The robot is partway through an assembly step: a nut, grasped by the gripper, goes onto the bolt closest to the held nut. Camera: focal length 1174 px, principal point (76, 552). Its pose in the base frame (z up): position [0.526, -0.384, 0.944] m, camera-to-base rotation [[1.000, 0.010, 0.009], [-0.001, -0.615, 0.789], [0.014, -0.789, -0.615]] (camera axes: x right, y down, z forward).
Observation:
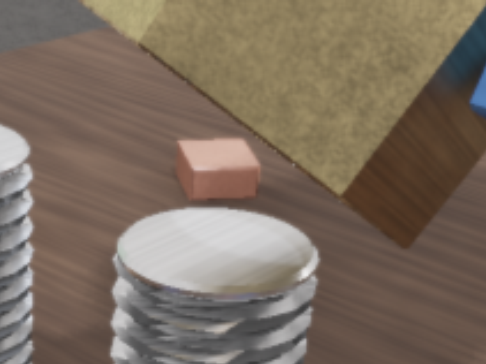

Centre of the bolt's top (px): (217, 244)
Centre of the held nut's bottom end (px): (237, 122)
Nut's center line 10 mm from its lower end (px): (299, 35)
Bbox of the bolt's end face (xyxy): [123, 208, 313, 285]
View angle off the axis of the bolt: 67°
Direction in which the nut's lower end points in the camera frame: [-0.57, 0.74, 0.35]
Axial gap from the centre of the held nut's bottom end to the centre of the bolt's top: 15 mm
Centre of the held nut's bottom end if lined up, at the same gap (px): (230, 107)
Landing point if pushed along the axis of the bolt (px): (224, 261)
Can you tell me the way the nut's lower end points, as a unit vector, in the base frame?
[-0.56, -0.18, -0.81]
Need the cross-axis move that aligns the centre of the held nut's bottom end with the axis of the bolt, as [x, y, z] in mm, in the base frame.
[-0.3, 4.7, 0.0]
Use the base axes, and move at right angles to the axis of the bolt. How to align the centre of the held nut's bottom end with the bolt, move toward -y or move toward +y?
+y
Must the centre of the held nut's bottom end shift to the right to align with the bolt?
No
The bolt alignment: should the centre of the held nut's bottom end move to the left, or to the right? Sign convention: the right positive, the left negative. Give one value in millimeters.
-1
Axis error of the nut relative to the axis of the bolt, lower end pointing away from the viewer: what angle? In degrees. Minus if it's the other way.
-18
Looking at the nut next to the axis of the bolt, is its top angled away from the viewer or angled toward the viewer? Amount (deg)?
Away, 18°
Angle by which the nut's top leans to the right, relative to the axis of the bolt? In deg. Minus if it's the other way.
32
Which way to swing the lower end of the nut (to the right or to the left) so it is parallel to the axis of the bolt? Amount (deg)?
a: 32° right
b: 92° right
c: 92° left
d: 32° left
a
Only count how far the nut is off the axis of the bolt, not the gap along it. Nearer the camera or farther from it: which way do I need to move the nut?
Farther from it.
